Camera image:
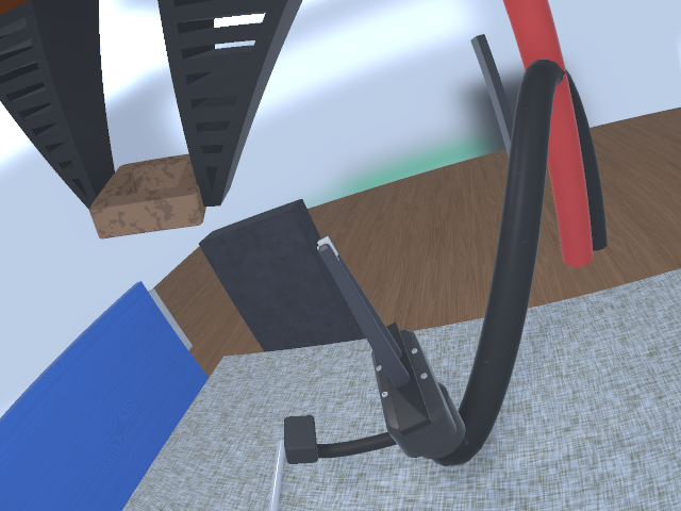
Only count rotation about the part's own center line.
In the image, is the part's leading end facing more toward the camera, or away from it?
away

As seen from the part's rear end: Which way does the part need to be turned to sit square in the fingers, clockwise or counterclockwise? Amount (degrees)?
clockwise, 12°
